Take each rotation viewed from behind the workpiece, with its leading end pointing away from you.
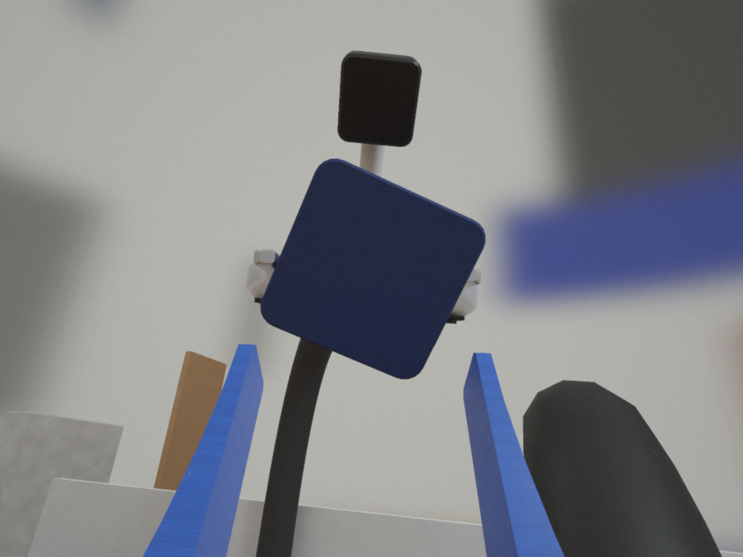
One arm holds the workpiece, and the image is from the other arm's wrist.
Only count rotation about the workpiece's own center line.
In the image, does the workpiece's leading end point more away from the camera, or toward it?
toward
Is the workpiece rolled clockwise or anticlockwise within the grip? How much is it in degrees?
18.9° anticlockwise
